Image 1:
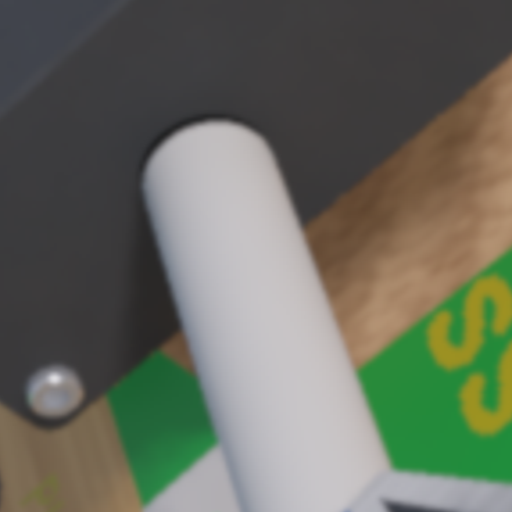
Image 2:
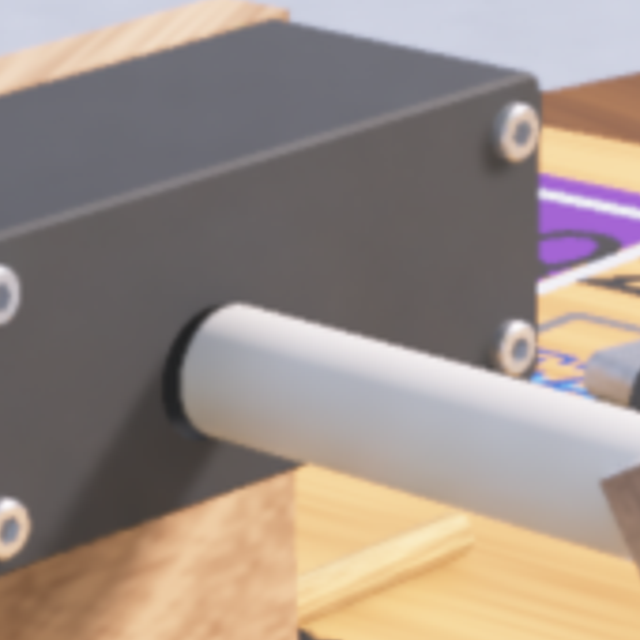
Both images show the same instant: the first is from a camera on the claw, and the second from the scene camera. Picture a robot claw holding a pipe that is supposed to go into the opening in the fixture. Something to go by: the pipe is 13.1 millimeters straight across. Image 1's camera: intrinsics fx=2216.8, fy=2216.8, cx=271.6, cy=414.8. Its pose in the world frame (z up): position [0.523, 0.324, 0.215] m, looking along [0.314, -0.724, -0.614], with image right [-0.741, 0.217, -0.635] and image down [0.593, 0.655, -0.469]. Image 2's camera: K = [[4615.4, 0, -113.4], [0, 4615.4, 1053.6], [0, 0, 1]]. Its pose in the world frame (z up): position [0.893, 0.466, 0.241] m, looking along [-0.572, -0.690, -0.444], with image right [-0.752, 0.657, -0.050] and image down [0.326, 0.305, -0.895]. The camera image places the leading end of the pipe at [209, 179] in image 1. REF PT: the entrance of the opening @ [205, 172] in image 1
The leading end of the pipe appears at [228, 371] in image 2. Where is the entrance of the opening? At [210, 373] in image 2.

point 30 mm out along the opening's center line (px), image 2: [432, 437]
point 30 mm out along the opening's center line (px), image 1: [271, 365]
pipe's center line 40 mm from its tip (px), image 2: [531, 458]
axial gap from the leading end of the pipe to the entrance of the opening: 2 mm
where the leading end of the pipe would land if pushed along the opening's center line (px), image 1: [205, 166]
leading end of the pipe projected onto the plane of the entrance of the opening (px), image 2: [213, 366]
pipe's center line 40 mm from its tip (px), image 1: [302, 451]
